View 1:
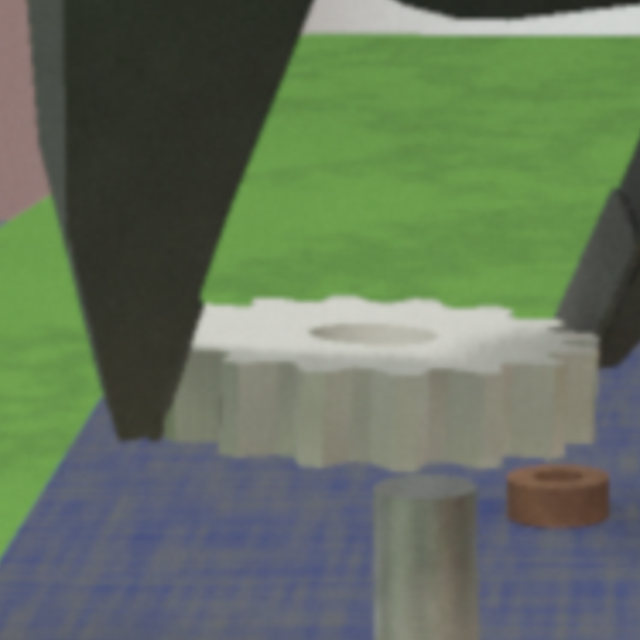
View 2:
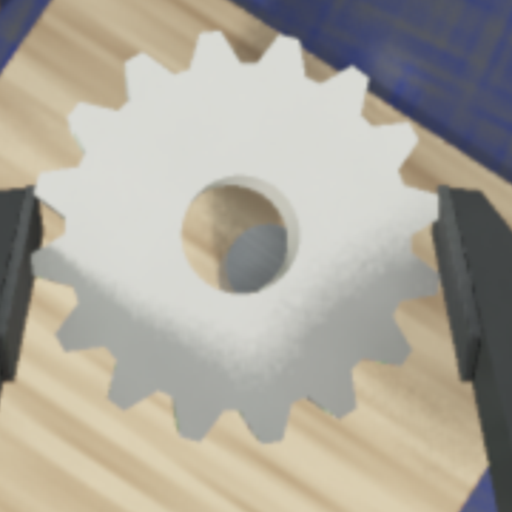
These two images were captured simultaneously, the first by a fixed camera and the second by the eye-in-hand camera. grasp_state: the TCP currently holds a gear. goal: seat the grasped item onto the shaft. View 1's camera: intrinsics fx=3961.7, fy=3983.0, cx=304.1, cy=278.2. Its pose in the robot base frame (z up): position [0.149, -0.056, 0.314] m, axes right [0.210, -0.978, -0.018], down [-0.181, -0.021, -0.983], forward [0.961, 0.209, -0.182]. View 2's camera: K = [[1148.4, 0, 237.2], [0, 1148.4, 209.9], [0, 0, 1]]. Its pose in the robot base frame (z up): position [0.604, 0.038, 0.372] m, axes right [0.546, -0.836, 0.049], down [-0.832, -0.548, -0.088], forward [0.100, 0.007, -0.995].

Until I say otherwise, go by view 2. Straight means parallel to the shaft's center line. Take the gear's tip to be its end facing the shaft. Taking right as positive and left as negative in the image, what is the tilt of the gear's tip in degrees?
-3°
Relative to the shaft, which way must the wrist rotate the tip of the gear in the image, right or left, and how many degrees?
Right, 3 degrees
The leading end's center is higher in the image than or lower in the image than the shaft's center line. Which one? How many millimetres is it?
3 mm higher
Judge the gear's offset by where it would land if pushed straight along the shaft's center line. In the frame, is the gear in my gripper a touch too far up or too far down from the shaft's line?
up
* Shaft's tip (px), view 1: (425, 486)
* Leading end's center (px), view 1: (370, 424)
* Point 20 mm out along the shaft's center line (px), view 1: (423, 327)
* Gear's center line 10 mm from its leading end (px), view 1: (372, 344)
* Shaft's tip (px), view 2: (268, 266)
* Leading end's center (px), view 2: (232, 240)
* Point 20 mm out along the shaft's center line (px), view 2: (280, 260)
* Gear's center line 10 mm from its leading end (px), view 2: (239, 235)
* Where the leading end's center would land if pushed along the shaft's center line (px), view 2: (230, 243)
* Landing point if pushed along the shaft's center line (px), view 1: (371, 485)
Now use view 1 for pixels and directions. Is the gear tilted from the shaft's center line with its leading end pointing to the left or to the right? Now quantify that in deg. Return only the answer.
3 deg left
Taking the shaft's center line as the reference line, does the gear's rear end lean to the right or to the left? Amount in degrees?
3 deg right
